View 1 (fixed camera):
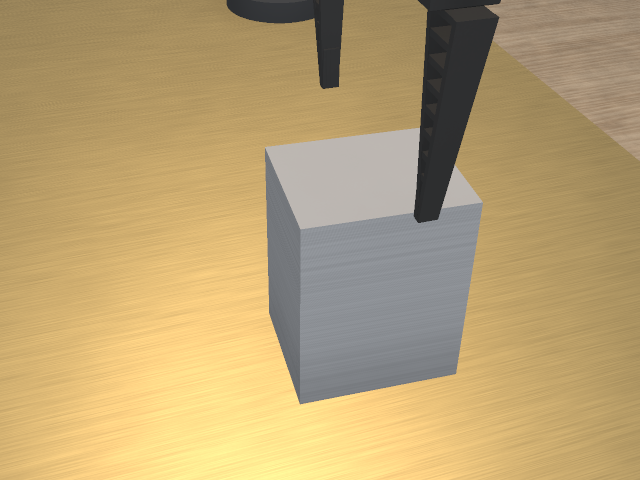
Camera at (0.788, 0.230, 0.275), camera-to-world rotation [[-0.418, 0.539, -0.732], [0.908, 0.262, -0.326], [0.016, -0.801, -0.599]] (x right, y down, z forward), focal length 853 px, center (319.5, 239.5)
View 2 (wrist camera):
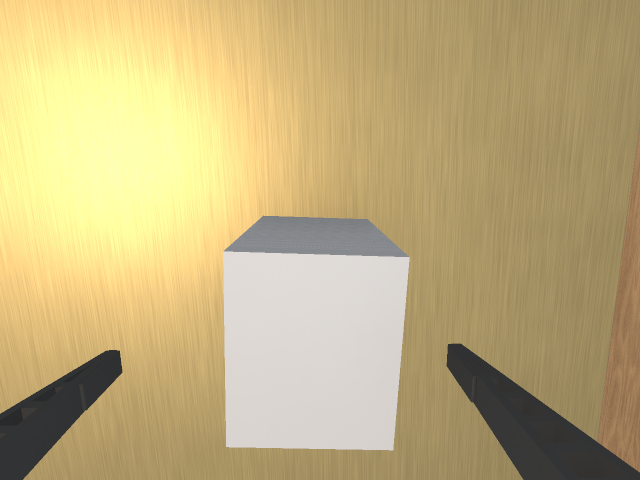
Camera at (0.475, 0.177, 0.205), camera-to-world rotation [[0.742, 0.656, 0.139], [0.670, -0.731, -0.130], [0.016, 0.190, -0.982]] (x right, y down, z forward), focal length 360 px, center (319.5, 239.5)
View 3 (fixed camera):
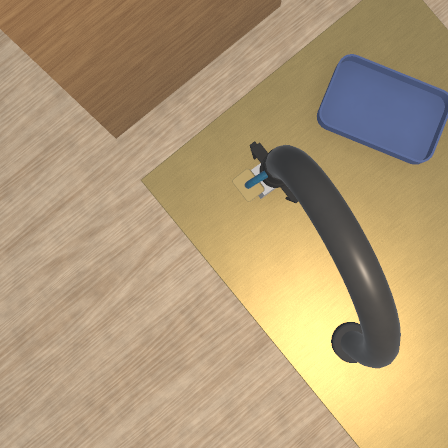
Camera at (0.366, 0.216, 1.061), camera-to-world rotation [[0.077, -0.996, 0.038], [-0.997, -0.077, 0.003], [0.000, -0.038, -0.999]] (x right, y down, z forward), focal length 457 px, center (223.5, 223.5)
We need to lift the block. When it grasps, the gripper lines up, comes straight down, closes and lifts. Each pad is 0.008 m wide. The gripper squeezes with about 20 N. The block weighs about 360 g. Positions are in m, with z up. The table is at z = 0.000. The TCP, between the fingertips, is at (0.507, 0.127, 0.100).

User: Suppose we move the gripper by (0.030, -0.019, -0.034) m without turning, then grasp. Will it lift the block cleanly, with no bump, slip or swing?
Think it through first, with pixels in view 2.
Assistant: Open fingertips: (193, 392) and (435, 387)
Their height above the table: 0.067 m
Way in: clear.
The fingers overlap it by 0.026 m from their tips.
Width at the pads: 0.059 m
Once gripped, the pads press on it head-on.
Weight: about 360 g
Center of mass: (313, 306), 0.030 m horizontally from the middle of where it's gripped
The pads can hold that.
Answer: Yes

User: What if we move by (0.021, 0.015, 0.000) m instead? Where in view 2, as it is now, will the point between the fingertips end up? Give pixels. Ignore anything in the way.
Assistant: (366, 365)

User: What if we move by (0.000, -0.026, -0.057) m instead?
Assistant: (258, 334)
